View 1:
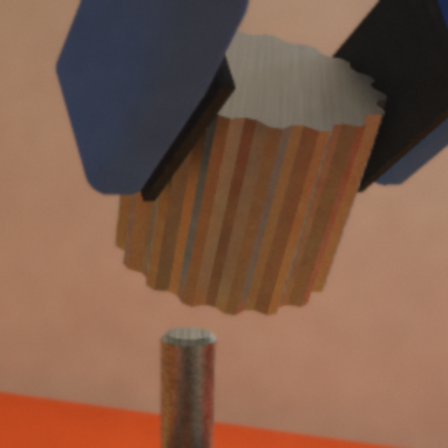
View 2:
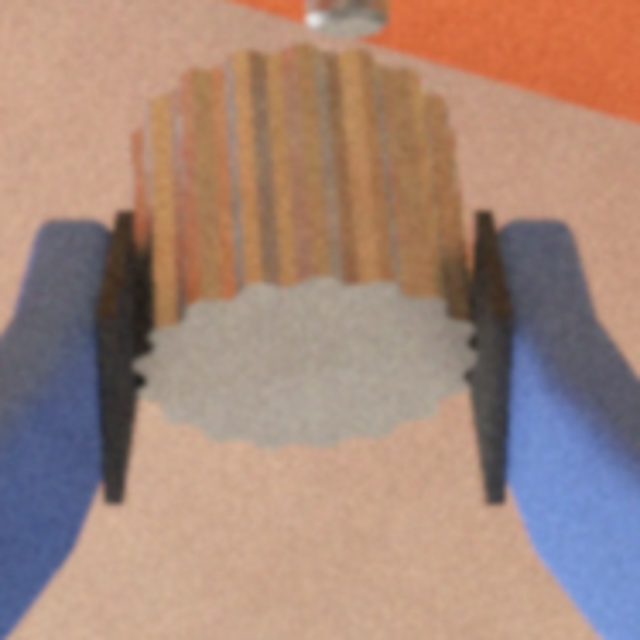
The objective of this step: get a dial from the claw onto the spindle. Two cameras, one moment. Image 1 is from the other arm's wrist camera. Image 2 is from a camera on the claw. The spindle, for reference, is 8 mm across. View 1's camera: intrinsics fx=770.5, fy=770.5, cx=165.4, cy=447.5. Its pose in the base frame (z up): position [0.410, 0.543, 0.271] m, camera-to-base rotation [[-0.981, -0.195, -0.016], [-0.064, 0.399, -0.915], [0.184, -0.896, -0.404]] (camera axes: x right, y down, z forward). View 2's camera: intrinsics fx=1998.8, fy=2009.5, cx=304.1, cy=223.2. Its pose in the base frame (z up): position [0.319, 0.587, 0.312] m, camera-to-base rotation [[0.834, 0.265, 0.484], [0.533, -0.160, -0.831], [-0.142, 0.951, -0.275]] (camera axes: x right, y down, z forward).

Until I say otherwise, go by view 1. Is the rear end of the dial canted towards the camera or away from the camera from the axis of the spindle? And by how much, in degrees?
21° towards
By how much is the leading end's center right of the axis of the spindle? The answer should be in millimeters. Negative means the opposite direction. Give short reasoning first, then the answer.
Leading end at [222, 251], spindle at [188, 333]
Gap along the axis ≈ 11.1 mm
Pushed straight on, it lands at [219, 328]
Its miss has a component of 31.2 px right
Scale that way ≈ 6.92 px/mm
Offset = 31.2 / 6.92 = 4.5 mm
Final answer: 4.5
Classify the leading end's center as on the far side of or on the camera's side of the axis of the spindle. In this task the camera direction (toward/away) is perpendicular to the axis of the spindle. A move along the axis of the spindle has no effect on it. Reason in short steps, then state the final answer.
View 1: leading end at [222, 251], spindle at [188, 333]
View 2: leading end at [291, 144], spindle at [348, 28]
Let g be the gap along the axis, d the offset away from view 1's camera, and s the offset to the right in view 1
s ≈ 4.5 mm
In view 1 it looks 11.5 mm out along the axis: 0.97 g + 0.26 d - 0.01 s = 11.5
In view 2 it looks -5.4 mm across the axis (right is positive): -0.55 d - 0.84 s = -5.4
Solving: g = 11.1 mm, d = 2.9 mm
Final answer: Far side
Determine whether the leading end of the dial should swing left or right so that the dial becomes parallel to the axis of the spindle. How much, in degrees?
9° right
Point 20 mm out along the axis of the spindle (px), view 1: [191, 185]
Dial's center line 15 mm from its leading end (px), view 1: [245, 147]
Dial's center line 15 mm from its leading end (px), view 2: [301, 281]
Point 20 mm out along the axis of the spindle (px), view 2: [351, 237]
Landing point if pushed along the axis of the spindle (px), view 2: [290, 29]
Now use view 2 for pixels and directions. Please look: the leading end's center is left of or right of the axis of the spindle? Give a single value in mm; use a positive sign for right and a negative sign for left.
-5.4
